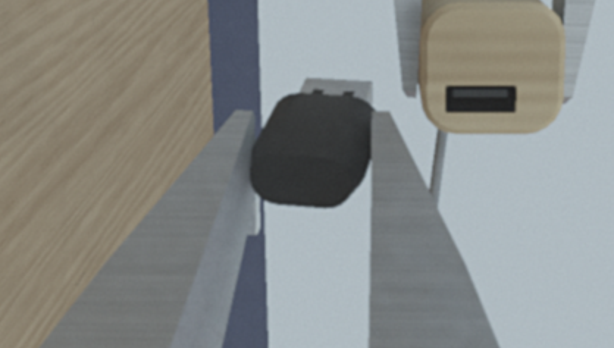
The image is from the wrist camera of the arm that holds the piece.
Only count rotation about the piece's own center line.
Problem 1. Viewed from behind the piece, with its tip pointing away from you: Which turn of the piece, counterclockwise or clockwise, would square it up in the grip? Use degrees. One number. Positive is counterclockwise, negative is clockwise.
0
